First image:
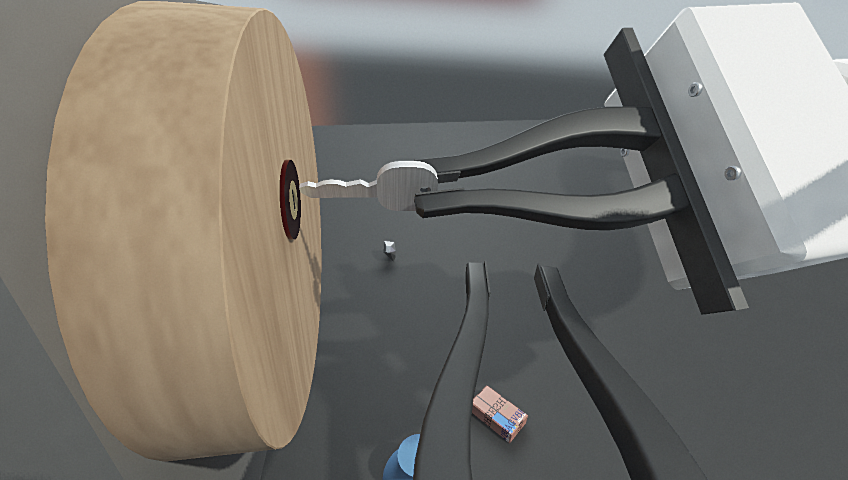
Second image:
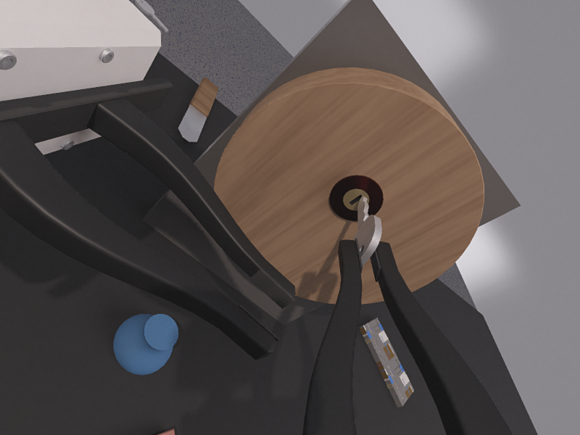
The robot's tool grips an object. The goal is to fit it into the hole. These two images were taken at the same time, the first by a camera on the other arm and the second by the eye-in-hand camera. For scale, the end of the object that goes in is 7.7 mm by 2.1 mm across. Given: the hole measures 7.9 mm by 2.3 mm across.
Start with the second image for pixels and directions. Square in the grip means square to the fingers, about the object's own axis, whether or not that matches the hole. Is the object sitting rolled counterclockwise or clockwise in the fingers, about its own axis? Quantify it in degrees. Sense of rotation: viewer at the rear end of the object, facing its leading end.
Clockwise, 21 degrees
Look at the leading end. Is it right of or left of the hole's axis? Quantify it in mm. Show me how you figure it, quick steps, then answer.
Leading end at (363, 198), hole at (356, 199)
Gap along the axis ≈ 2.7 mm
Pushed straight in, it lands at (363, 195)
Its miss has a component of 7.1 px right
Scale that way ≈ 1.93 px/mm
Offset = 7.1 / 1.93 = 3.7 mm
Answer: Right, 3.7 mm
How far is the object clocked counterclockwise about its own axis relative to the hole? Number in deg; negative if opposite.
22
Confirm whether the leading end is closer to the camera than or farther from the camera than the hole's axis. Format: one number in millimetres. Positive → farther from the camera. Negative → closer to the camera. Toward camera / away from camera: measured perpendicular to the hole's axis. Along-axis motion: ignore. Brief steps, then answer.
The second image: leading end at (363, 198), hole at (356, 199)
The first image: leading end at (300, 188), hole at (293, 200)
Let g be the gap along the axis, d the offset away from the second image's camera, and s the offset to the right in the second image
s ≈ 3.7 mm
In the second image it looks -0.7 mm out along the axis: 0.54 g + 0.84 d - 0.02 s = -0.7
In the first image it looks 2.4 mm out along the axis: 0.98 g + 0.18 d + 0.04 s = 2.4
Solving: g = 2.8 mm, d = -2.5 mm
Answer: -2.5
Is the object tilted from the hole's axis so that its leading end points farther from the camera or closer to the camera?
Farther
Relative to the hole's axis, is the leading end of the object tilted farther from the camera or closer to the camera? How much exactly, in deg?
Farther, 3 degrees
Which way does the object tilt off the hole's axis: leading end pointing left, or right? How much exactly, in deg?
Right, 1 degree
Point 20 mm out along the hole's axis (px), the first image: (350, 199)
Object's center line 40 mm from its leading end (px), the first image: (413, 187)
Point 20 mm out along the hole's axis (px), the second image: (356, 222)
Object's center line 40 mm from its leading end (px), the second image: (364, 245)
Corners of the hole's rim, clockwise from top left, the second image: (348, 202), (360, 194), (363, 197), (351, 205)
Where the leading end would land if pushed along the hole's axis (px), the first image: (292, 188)
